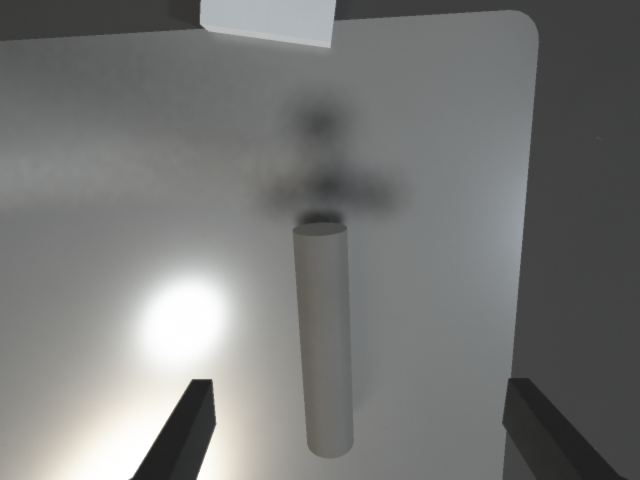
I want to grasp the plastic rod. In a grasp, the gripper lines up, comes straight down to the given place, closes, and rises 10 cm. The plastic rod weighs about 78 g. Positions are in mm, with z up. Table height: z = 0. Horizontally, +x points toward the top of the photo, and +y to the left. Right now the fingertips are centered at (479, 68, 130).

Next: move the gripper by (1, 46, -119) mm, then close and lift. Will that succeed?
No

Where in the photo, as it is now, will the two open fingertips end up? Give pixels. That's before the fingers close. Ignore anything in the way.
(185, 257) and (325, 256)
